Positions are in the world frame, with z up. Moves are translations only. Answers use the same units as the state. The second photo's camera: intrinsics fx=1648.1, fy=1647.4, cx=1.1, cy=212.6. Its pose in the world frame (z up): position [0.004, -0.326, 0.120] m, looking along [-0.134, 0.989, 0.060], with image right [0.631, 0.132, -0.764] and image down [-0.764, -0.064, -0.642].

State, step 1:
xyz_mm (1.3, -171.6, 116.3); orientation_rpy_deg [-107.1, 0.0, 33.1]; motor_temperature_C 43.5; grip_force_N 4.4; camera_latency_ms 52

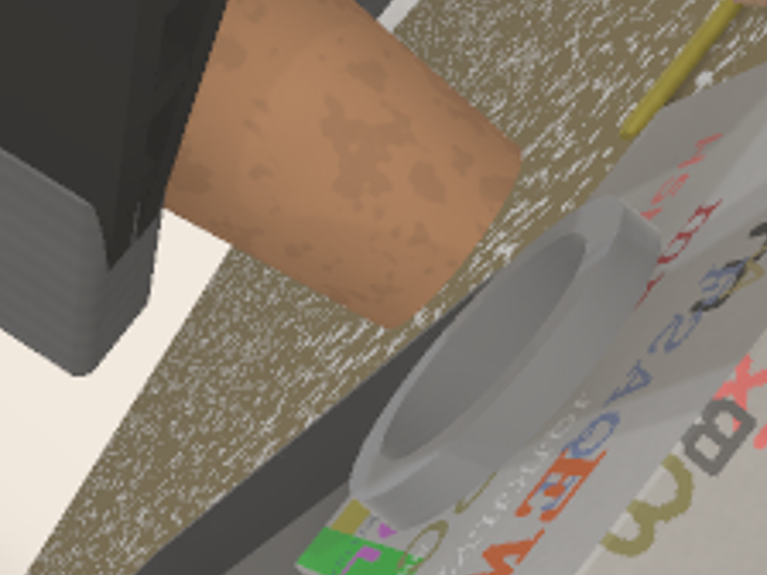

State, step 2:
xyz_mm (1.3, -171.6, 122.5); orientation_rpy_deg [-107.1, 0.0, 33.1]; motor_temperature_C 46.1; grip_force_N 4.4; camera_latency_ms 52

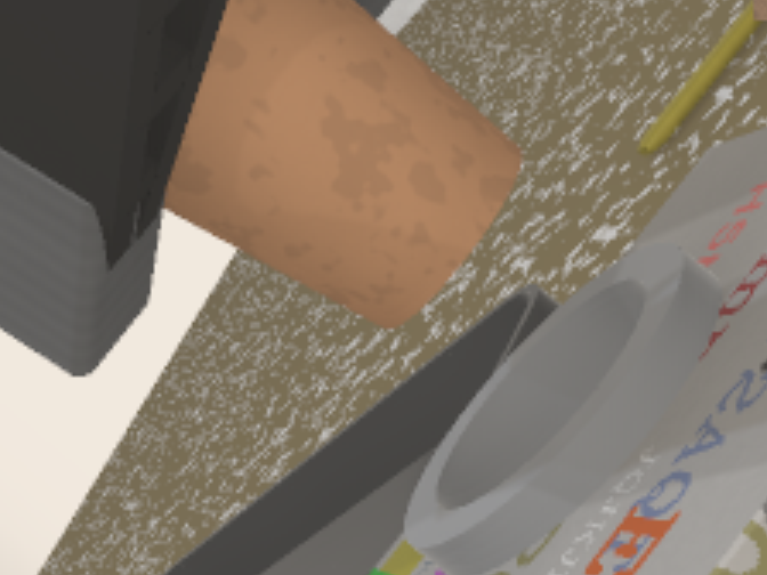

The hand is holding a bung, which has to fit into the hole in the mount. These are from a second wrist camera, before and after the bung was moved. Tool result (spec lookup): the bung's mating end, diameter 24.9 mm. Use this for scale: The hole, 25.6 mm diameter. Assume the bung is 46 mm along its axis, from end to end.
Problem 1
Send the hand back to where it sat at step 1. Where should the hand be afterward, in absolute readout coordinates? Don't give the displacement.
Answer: (1.3, -171.6, 116.3)
